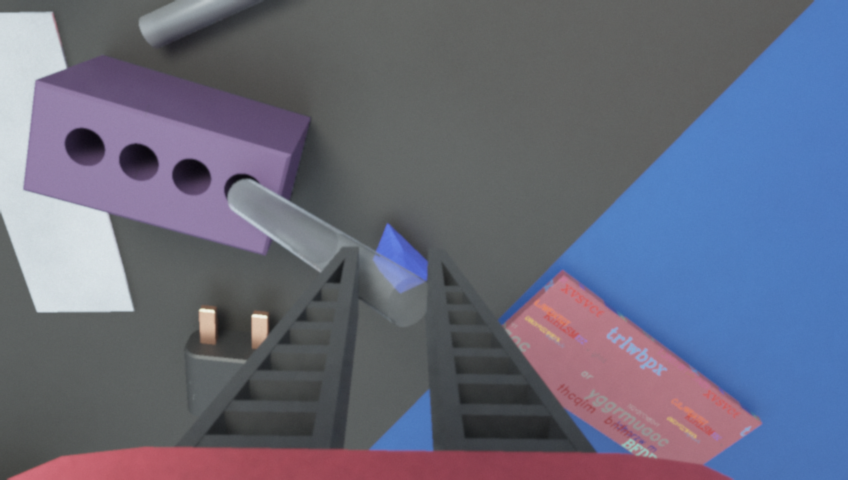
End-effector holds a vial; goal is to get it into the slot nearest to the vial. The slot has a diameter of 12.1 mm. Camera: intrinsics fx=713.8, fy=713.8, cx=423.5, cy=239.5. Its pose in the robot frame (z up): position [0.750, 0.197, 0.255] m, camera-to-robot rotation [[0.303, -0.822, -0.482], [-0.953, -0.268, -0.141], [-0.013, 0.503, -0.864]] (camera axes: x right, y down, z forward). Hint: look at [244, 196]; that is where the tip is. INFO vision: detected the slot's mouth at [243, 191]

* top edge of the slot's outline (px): [241, 173]
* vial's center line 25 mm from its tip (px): [278, 218]
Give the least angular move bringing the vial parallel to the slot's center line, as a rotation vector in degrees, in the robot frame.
[-32, -11, 4]
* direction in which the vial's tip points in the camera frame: [-0.58, -0.29, 0.76]
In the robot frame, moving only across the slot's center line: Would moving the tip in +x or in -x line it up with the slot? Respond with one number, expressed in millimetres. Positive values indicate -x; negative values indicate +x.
1
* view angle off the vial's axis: 27°
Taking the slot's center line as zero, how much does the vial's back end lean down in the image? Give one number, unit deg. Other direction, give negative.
-1
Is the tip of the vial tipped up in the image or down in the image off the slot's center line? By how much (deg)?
1° down
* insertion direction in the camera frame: [-0.03, -0.38, 0.92]
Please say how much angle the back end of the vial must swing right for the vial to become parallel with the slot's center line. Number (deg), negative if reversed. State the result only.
-34
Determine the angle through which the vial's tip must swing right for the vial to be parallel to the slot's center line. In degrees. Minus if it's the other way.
34
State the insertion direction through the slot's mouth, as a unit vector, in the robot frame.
[-0.14, 0.00, -0.99]
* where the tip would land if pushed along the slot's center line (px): [247, 191]
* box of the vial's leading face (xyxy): [228, 180, 259, 212]
